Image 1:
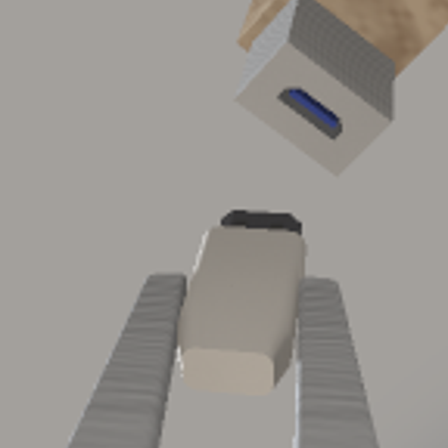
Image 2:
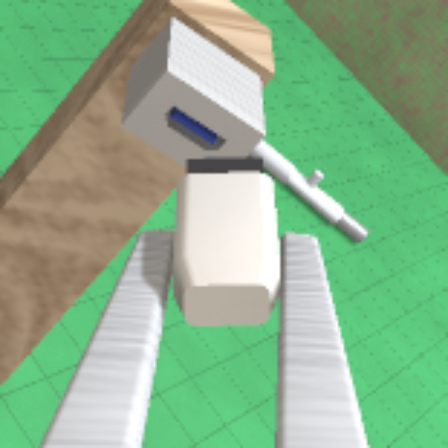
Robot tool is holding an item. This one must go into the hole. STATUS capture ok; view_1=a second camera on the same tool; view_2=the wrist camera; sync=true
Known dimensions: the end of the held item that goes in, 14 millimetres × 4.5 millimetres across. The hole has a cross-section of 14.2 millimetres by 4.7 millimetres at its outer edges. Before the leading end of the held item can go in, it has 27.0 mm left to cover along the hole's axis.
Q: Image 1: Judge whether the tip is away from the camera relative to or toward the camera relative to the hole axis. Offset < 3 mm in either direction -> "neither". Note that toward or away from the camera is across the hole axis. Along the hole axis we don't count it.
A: away
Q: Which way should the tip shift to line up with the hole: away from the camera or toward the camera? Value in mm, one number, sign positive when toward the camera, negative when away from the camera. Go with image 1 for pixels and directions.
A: 9.0
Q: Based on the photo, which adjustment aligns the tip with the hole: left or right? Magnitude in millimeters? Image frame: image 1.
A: right, 5.1 mm
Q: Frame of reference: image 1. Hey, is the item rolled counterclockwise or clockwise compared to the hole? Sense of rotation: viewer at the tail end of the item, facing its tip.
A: counterclockwise
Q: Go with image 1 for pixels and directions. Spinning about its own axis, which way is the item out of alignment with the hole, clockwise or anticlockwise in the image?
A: It's out anticlockwise.
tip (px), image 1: [262, 221]
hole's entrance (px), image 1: [312, 111]
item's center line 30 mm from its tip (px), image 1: [236, 333]
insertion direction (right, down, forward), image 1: [0.11, -0.41, 0.91]
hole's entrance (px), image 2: [193, 130]
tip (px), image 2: [224, 167]
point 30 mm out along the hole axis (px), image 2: [190, 213]
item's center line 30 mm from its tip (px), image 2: [226, 270]
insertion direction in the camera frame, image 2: [-0.05, -0.41, 0.91]
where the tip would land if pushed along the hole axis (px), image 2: [223, 97]
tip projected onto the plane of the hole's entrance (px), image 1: [279, 145]
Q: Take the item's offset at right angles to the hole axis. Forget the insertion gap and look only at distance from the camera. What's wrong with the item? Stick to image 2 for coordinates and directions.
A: Too close to the camera.
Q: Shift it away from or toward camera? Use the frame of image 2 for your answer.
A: Away
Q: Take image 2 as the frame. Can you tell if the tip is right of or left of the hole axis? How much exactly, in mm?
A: right, 6.3 mm
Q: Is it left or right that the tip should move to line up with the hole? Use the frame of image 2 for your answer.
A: left
